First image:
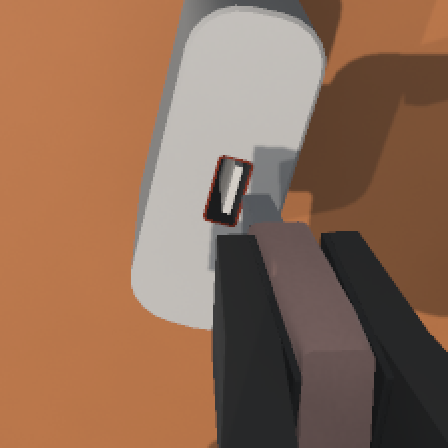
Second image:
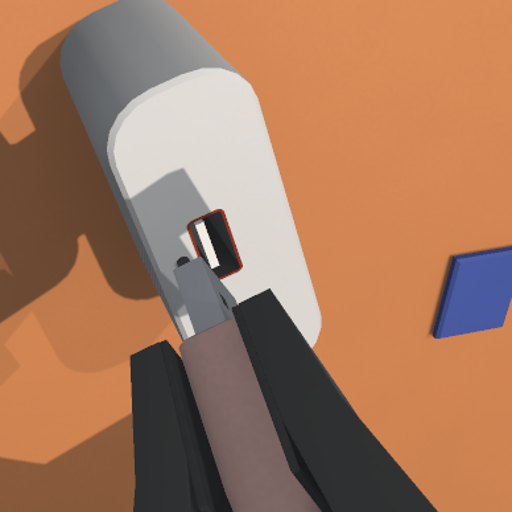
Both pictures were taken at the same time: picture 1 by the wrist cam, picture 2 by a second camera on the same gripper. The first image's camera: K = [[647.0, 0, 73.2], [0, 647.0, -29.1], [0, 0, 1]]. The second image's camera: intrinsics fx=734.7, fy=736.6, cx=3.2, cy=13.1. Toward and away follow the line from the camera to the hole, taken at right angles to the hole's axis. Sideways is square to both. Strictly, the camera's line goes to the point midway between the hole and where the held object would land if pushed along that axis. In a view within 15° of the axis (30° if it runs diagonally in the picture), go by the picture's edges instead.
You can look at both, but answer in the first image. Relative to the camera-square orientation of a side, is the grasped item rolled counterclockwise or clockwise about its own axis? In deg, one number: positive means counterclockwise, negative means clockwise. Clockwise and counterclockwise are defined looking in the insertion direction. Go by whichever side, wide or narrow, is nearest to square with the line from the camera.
-21

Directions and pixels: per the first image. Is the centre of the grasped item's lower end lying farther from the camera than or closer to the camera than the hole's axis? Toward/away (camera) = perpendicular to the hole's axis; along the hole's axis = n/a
Farther

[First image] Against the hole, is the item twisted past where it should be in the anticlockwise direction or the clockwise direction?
anticlockwise

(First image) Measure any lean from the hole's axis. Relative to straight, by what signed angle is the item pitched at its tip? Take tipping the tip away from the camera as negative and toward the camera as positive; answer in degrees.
-2°

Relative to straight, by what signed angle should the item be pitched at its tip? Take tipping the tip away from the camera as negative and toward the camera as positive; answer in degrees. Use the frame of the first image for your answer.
+2°

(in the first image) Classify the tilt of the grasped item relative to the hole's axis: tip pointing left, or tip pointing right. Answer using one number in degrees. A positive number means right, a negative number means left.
-9

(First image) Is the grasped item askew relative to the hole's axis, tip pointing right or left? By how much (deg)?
Left, 9°

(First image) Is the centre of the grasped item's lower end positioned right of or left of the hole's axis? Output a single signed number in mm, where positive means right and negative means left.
3.8

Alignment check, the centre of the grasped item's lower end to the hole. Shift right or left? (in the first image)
Left

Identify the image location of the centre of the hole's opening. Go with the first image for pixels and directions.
[227, 191]

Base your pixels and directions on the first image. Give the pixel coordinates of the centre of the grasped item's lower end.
[255, 226]

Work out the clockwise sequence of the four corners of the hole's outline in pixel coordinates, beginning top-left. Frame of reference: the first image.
[221, 157], [251, 164], [233, 225], [204, 218]

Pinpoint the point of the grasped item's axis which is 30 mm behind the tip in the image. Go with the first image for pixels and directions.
[319, 374]

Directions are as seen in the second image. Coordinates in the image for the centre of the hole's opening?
[215, 246]

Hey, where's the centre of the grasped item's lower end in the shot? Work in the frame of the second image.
[204, 284]

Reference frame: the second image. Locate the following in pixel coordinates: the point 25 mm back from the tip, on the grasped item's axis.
[274, 464]

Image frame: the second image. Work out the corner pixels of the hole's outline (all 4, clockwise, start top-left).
[188, 224], [220, 210], [240, 268], [210, 281]

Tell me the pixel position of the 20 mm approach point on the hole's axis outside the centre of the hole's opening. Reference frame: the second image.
[283, 353]

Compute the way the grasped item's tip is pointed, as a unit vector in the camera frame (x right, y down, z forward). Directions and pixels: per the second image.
[-0.09, -0.51, 0.86]

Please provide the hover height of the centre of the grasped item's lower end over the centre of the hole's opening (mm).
6.3 mm

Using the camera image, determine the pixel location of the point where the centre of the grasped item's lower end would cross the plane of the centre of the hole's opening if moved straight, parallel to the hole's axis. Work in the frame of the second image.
[186, 253]

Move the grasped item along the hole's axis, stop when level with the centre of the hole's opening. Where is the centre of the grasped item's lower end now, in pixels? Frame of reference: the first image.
[251, 203]

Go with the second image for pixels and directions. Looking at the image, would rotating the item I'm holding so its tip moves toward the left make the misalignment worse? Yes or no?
No

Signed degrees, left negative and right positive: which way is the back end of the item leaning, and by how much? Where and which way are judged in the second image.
-8°
